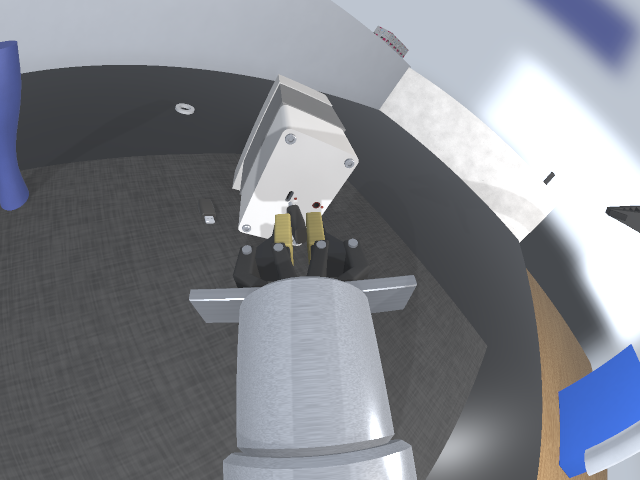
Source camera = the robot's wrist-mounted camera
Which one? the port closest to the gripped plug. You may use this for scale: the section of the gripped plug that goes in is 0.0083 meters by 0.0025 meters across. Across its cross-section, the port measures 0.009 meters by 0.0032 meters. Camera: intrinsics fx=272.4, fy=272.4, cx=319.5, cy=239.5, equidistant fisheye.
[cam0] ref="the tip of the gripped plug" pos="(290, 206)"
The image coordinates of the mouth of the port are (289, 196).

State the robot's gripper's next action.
Tilt the gripped plug's rear end 8° to the left, pivoting on its tip. Roll it 28° clockwise, as seen from its rear end. Move the gripped plug 1.3 mm nearer to the camera. Then guide it straight in.

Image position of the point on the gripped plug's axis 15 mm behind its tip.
(296, 222)

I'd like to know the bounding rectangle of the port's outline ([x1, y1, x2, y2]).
[285, 191, 293, 201]

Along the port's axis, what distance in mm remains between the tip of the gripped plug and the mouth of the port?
8.8 mm

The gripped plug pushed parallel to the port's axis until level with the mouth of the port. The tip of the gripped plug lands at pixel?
(289, 198)

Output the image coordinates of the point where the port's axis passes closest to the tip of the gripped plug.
(290, 205)
